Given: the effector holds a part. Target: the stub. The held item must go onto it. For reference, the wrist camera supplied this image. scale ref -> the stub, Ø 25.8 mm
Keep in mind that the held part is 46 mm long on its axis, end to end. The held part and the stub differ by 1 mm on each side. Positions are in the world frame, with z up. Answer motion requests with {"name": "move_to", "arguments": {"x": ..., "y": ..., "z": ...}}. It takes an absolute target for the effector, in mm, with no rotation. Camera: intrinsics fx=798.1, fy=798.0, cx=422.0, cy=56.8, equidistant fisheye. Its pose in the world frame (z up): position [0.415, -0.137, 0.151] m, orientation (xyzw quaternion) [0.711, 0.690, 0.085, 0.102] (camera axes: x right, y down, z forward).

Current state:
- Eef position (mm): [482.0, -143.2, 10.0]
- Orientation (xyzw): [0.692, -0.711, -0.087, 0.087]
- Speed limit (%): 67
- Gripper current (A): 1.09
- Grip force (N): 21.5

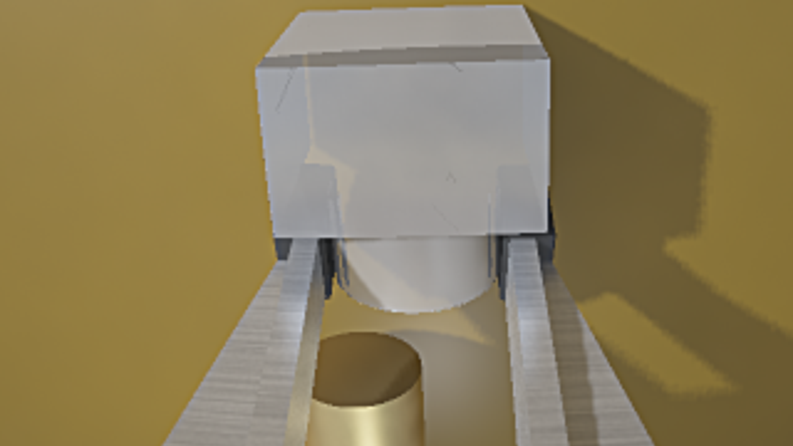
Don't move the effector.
{"name": "move_to", "arguments": {"x": 482.0, "y": -143.2, "z": 10.0}}
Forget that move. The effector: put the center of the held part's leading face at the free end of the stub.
{"name": "move_to", "arguments": {"x": 504.1, "y": -155.9, "z": 11.7}}
